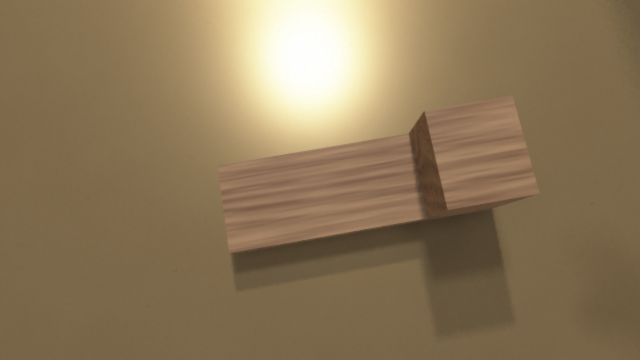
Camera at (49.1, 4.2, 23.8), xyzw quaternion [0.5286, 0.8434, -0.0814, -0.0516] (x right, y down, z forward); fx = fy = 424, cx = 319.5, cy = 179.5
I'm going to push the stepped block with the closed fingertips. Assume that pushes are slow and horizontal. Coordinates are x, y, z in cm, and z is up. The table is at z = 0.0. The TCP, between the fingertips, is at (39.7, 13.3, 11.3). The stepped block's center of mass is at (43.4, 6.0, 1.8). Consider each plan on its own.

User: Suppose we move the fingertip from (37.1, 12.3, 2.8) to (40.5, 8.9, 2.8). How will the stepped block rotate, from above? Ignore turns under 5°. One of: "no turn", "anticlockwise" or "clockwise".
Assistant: no turn

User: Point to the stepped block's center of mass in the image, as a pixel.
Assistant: (396, 178)

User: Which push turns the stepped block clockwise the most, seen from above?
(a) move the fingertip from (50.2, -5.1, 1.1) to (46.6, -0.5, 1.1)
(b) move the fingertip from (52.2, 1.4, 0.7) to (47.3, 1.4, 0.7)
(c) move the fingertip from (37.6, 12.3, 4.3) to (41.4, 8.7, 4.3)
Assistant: (b)

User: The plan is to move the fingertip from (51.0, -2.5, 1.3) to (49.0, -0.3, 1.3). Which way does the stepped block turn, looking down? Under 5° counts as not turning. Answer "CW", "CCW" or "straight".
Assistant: straight

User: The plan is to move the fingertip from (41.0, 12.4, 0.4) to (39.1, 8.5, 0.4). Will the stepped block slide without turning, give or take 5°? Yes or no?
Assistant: No

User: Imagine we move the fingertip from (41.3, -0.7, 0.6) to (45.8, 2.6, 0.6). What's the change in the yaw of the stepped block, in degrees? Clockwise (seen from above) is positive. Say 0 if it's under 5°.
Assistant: -19
